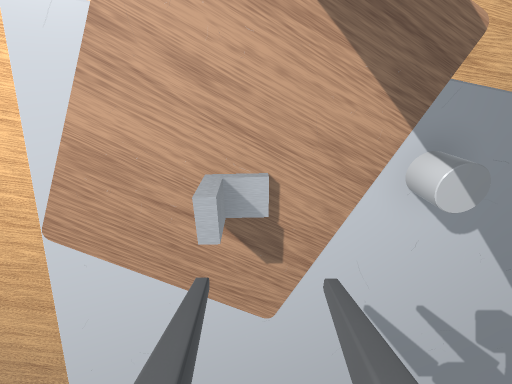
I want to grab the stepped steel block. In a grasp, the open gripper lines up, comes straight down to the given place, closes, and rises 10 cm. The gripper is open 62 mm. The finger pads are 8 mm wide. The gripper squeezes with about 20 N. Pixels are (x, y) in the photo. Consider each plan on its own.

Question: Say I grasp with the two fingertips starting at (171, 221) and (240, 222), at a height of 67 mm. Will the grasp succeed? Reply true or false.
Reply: false

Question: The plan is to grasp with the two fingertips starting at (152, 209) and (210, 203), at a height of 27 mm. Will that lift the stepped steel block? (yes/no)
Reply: no

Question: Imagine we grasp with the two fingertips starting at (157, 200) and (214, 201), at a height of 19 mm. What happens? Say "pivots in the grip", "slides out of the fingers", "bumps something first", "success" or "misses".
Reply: bumps something first

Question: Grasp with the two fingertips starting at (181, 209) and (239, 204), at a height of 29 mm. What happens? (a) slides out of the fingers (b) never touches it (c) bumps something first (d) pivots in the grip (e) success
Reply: e

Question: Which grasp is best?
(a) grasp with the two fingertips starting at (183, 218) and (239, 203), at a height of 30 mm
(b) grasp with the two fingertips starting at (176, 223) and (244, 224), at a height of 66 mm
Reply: (a)
